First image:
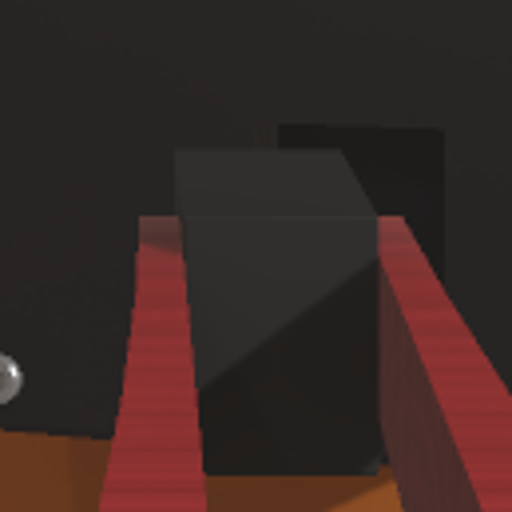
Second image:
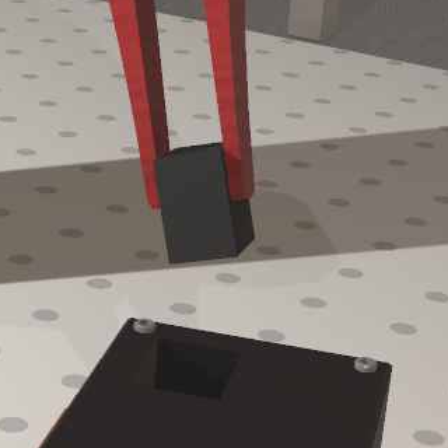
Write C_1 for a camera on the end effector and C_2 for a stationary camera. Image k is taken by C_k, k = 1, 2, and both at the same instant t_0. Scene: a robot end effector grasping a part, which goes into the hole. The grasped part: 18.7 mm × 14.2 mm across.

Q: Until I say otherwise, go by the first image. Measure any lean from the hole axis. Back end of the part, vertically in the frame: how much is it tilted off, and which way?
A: 9°, down
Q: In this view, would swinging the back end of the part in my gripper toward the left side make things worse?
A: No
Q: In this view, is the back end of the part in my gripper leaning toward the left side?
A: No
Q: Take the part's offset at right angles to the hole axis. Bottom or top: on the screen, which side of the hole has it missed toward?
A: top
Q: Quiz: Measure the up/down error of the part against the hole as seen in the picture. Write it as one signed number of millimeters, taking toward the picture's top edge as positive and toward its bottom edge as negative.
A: +1.9 mm
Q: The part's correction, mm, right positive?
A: 3.5 mm
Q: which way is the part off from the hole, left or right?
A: left
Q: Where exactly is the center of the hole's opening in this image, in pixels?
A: (347,247)
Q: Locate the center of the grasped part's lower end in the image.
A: (257,260)
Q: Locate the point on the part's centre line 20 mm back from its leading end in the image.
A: (278,340)
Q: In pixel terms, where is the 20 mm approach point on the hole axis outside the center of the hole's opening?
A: (314,272)
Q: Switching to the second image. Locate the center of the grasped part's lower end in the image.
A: (213,251)
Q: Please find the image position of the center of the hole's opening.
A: (187,367)
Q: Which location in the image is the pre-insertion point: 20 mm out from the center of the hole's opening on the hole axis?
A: (195,282)
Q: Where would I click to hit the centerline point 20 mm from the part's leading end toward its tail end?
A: (198,156)
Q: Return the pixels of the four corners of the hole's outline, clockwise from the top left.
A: (158,337), (242,352), (219,400), (130,383)
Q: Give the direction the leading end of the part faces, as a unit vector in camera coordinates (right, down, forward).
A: [0.16, 0.98, 0.14]
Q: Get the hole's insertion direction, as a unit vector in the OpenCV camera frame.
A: [-0.07, 0.93, 0.36]
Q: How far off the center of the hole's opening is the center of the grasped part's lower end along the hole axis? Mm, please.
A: 28.4 mm
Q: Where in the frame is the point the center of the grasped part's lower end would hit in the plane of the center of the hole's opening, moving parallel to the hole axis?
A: (201,374)
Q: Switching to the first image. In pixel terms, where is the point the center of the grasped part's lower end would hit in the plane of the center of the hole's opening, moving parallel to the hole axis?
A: (312,226)
